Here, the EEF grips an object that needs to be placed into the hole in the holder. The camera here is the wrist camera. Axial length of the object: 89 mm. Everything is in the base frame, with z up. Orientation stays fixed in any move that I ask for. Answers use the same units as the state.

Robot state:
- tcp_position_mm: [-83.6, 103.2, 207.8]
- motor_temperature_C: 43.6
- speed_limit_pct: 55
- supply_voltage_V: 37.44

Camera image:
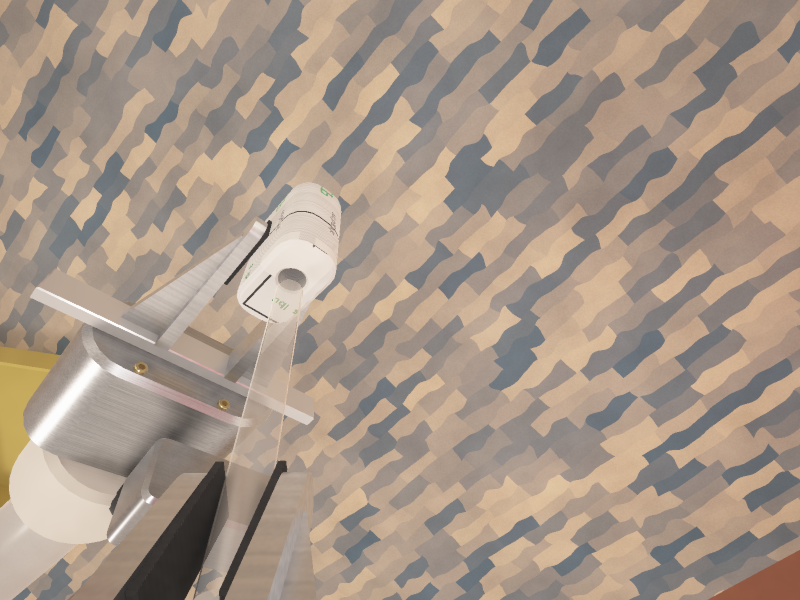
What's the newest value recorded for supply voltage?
37.44 V

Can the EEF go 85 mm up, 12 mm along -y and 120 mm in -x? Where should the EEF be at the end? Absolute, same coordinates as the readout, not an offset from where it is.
[-203.6, 91.2, 292.8]
